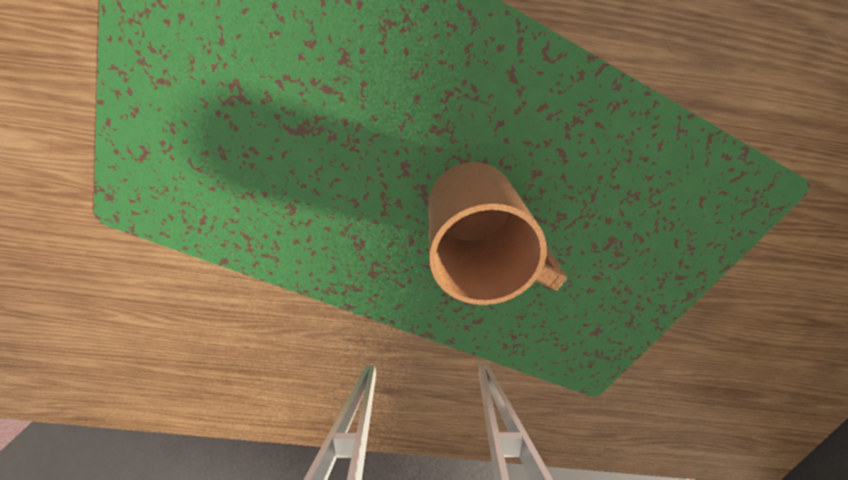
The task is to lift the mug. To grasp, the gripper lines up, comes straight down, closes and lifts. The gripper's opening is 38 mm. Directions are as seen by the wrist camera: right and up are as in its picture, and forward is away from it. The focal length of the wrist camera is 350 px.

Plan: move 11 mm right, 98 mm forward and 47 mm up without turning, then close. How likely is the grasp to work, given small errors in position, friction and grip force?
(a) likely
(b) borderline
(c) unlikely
a

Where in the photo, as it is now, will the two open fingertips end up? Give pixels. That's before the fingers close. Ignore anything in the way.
[414, 240] and [472, 240]

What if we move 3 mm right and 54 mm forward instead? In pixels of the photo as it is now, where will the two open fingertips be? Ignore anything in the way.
[396, 331] and [469, 331]

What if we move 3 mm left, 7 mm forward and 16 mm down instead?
[370, 405] and [468, 405]
